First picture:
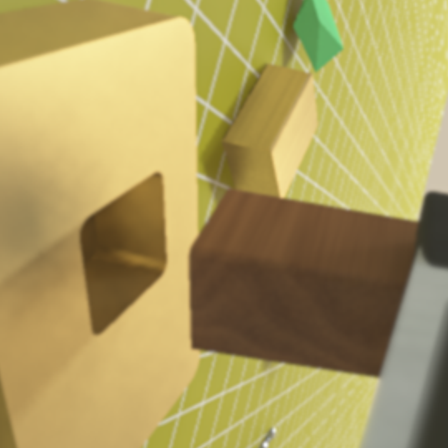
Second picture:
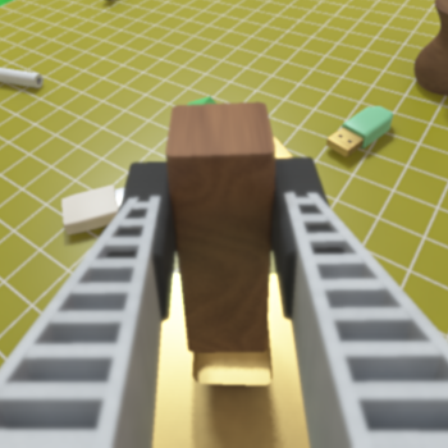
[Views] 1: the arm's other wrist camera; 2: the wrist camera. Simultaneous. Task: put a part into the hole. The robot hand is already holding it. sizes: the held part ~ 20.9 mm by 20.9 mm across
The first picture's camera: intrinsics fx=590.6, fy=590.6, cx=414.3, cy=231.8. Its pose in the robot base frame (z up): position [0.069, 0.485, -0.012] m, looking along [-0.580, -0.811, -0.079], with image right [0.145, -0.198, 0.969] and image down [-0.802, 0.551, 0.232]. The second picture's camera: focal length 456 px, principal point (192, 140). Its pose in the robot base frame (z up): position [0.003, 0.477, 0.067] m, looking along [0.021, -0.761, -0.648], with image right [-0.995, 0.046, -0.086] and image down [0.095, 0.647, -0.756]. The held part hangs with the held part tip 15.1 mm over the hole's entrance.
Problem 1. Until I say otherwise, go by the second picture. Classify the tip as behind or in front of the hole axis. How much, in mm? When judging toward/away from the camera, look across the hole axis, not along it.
0.1 mm in front
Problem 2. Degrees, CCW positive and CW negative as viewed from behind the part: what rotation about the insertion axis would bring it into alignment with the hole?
-2.2°
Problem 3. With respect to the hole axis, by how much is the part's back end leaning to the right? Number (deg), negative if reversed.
+1.4
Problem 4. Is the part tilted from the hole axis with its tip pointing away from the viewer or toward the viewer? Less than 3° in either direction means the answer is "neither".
toward
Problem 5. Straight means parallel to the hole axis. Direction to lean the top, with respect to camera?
Toward the camera.
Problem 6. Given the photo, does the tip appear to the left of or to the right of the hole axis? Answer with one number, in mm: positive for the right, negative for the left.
-1.1
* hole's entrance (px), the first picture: (129, 250)
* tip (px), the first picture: (211, 266)
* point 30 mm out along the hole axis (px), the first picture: (294, 292)
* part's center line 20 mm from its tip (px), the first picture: (328, 285)
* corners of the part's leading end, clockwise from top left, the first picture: (230, 184), (229, 278), (190, 354), (187, 250)
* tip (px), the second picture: (226, 317)
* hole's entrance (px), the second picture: (231, 343)
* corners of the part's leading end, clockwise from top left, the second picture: (189, 287), (260, 286), (268, 352), (186, 353)
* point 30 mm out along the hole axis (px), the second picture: (228, 287)
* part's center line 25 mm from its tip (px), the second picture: (223, 252)
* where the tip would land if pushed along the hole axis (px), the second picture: (227, 343)
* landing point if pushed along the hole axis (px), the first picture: (128, 245)
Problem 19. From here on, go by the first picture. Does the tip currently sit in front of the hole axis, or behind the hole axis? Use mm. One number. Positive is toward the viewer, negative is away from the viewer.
+0.8
